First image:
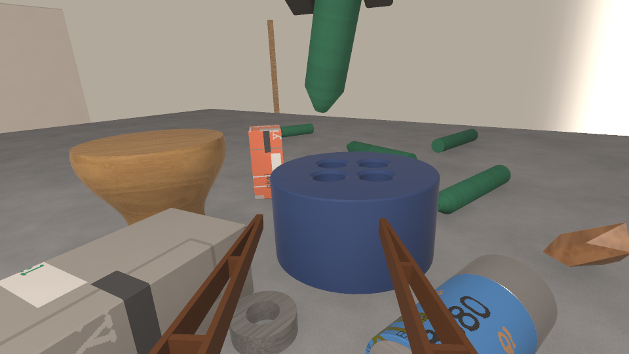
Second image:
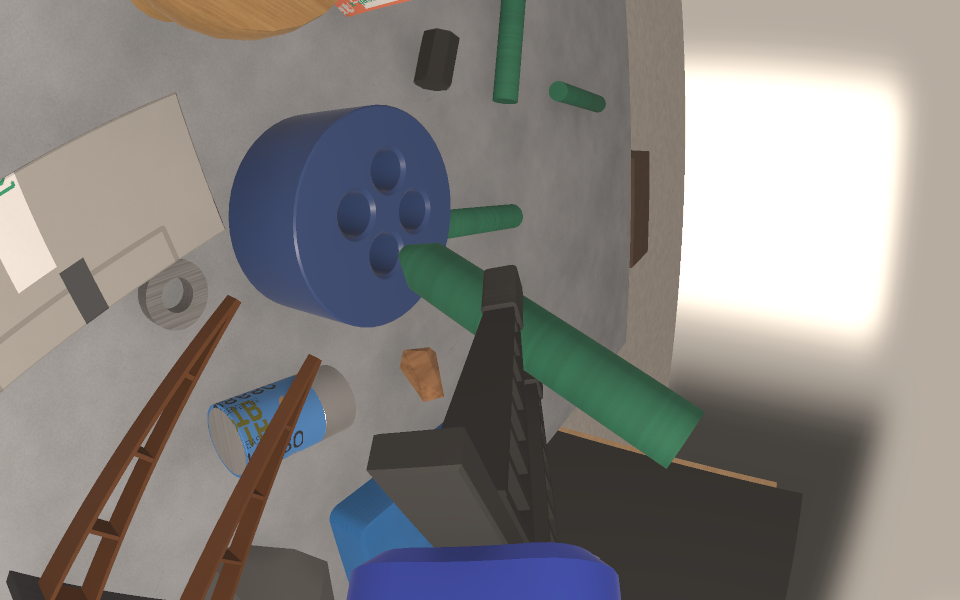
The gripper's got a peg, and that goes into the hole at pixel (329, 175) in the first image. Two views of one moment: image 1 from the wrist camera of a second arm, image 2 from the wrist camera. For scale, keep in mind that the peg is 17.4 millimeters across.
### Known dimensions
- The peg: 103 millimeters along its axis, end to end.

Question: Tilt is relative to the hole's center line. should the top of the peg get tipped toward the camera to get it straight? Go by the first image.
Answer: no
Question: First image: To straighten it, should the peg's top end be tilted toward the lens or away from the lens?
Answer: Away from the lens, 18 degrees.
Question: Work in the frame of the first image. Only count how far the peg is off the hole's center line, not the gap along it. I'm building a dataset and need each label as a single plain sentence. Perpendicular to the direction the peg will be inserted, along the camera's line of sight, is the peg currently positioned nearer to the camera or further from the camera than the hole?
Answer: It is positioned nearer to the camera.
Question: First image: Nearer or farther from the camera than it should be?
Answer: nearer
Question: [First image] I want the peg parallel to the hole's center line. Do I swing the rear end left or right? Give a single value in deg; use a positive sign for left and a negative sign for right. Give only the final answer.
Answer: 10
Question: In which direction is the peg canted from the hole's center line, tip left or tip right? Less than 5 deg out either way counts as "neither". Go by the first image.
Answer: Left
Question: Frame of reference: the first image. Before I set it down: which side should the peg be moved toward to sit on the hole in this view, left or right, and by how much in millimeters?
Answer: Right, 3.1 millimeters
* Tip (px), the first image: [320, 109]
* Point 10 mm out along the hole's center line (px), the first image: [328, 157]
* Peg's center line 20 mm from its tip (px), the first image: [327, 65]
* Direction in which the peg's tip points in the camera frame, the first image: [-0.14, 0.80, 0.58]
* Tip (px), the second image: [405, 252]
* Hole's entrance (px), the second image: [357, 214]
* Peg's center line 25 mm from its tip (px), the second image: [460, 289]
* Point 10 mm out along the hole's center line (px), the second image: [375, 216]
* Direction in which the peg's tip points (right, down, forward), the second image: [-0.74, -0.49, 0.46]
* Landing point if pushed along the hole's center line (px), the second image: [333, 242]
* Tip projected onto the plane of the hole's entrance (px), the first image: [323, 184]
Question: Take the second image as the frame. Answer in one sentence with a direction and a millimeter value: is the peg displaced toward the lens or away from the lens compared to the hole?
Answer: It is displaced 10.6 mm toward the lens.
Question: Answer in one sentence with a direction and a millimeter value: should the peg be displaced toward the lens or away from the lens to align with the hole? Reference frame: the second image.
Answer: It should be displaced 10.6 mm away from the lens.
